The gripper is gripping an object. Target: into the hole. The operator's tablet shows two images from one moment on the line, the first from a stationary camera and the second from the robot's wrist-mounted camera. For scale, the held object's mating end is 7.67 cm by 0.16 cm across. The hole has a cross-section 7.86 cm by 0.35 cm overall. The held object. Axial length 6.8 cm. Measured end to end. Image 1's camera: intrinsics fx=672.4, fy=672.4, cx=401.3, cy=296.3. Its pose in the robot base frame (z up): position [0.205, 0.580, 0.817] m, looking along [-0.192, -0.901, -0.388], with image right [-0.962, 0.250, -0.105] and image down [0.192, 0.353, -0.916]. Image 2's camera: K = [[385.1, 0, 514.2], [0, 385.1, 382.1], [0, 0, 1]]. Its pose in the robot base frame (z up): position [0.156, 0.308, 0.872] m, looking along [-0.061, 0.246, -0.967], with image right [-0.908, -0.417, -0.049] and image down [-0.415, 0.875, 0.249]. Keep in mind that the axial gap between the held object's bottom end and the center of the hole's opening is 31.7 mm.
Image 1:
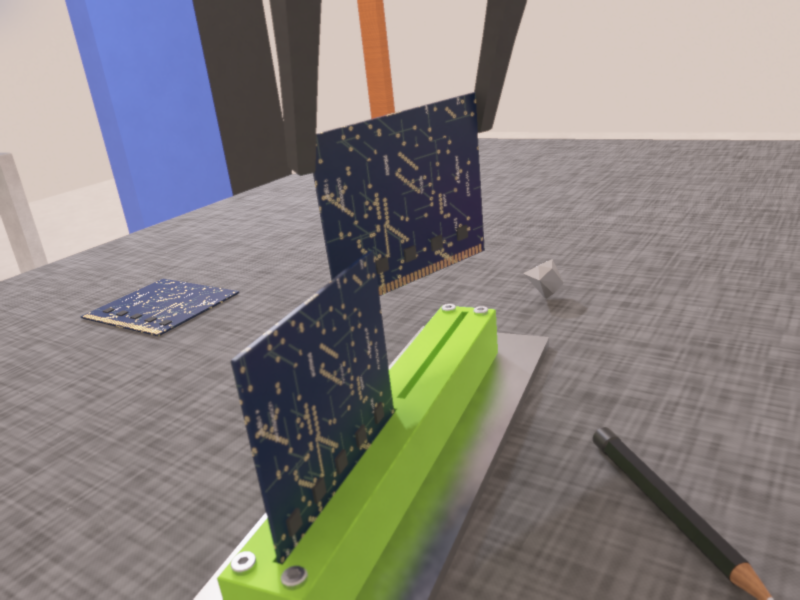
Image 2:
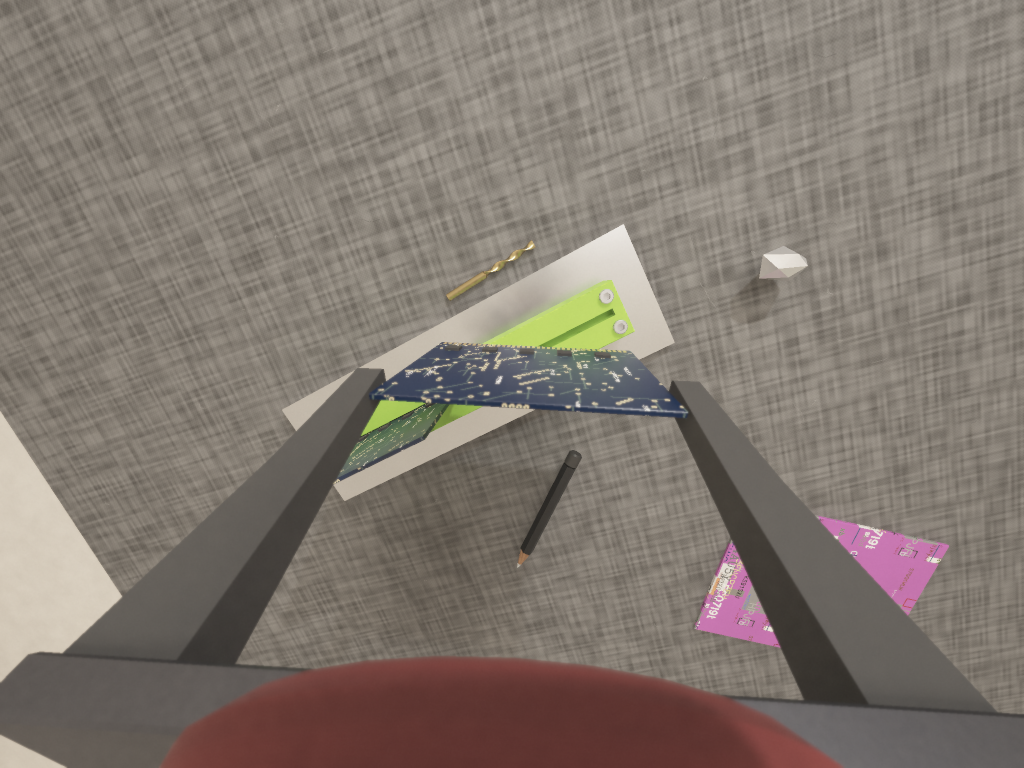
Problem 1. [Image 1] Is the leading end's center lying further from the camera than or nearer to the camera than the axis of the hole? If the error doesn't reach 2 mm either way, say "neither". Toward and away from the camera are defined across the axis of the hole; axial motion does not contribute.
Further
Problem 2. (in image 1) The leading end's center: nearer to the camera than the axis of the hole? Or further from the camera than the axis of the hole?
Further
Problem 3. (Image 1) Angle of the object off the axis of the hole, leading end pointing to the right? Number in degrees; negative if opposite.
0
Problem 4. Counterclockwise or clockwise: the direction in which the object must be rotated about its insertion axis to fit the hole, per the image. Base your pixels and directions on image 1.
counterclockwise
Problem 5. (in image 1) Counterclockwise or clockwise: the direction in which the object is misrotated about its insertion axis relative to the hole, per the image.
clockwise
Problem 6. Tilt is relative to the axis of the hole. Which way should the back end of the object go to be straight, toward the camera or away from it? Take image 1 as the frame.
Away from the camera, by 3°.
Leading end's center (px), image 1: (415, 279)
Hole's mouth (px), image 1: (436, 349)
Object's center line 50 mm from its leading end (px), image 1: (402, 160)
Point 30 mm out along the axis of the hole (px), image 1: (430, 284)
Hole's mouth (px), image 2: (539, 349)
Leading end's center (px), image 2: (534, 348)
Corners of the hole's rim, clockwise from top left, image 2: (468, 381), (612, 308), (615, 314), (472, 387)
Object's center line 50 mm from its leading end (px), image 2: (527, 384)
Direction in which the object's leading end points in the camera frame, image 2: [0.09, -0.29, 0.95]
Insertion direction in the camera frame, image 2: [0.05, -0.25, 0.97]
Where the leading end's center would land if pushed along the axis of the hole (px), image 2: (534, 337)
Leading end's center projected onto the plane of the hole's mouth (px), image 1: (423, 348)
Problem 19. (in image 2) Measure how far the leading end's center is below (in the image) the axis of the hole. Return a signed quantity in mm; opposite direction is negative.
-5.7
